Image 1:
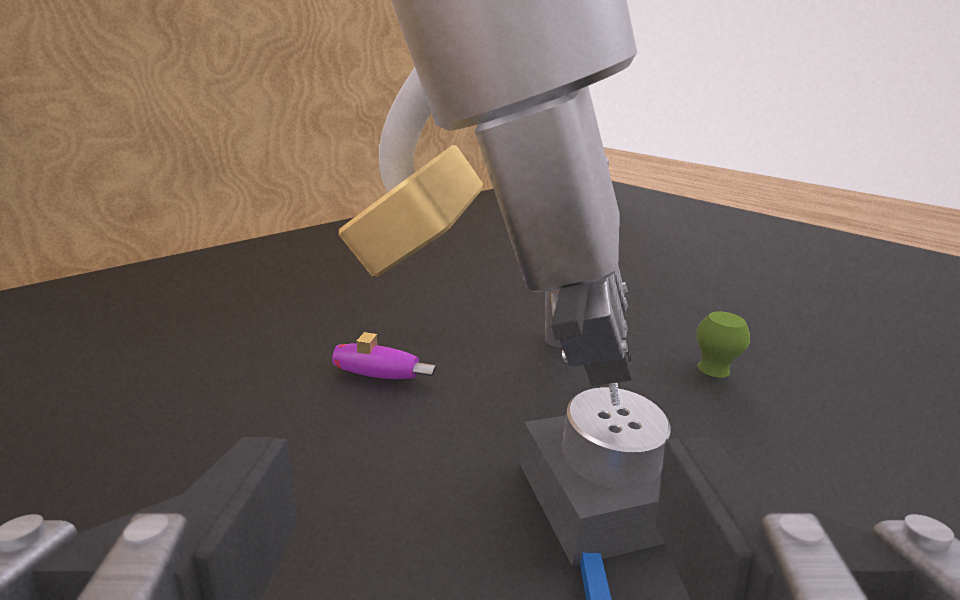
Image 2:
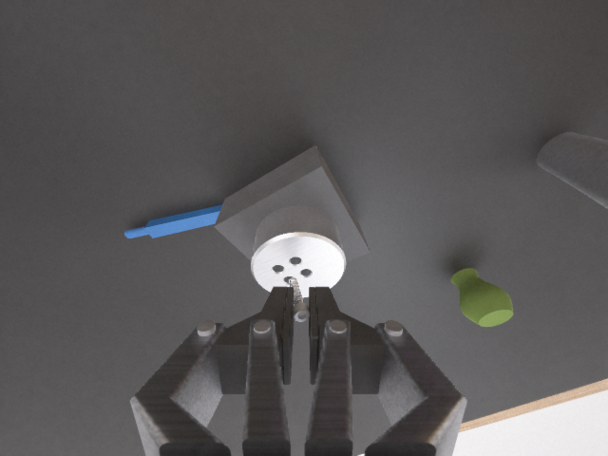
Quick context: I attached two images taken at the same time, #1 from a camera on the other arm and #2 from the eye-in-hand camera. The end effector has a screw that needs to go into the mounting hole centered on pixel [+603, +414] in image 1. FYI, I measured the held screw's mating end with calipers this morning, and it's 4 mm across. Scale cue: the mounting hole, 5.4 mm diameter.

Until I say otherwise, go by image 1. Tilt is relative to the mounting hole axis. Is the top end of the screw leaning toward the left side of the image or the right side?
Left side
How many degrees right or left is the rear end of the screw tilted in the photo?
16.7° left.
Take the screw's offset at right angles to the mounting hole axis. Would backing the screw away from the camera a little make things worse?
No
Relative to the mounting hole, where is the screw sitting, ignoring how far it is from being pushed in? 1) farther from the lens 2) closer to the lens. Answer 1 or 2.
2
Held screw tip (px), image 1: [615, 404]
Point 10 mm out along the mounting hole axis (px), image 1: [607, 396]
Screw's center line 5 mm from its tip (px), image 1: [614, 394]
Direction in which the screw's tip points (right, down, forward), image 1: [0.19, 0.95, 0.24]
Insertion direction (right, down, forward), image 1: [-0.05, 0.90, 0.43]
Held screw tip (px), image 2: [293, 280]
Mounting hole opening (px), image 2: [295, 261]
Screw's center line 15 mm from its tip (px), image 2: [298, 302]
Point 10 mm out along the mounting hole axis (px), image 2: [296, 278]
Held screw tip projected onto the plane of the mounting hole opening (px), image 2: [292, 268]
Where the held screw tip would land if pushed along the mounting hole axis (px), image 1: [613, 418]
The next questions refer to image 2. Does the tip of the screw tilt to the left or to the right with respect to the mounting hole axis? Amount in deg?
8.0° left
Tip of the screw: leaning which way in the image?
Left
